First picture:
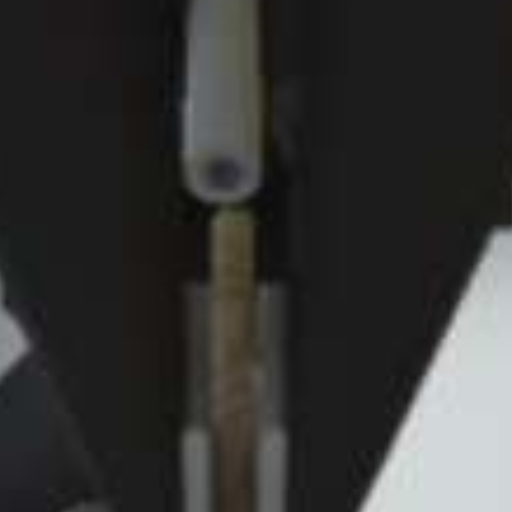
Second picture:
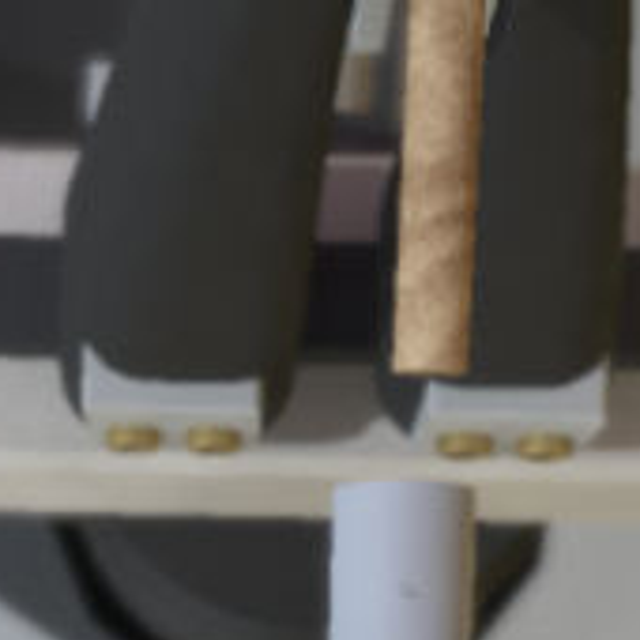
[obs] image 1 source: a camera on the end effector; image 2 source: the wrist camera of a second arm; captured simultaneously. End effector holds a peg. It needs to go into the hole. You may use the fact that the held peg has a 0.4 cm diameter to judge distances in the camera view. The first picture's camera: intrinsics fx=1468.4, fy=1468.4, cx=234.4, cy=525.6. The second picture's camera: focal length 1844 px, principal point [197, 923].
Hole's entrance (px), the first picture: [222, 175]
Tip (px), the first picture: [234, 220]
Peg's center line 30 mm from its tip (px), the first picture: [234, 484]
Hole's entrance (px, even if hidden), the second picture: [404, 491]
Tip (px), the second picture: [429, 371]
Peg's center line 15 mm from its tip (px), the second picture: [444, 80]
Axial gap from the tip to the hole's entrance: 7 mm
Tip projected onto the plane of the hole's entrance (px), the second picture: [425, 491]
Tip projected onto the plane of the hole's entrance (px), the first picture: [234, 175]
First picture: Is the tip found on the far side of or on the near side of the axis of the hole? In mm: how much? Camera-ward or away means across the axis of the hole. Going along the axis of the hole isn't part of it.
0 mm
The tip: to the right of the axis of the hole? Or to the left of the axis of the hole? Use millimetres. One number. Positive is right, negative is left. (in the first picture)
1
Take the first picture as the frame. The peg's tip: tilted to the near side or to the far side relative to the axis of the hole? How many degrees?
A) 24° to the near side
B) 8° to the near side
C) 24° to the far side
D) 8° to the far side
B
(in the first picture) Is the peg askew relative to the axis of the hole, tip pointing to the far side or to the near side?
Near side
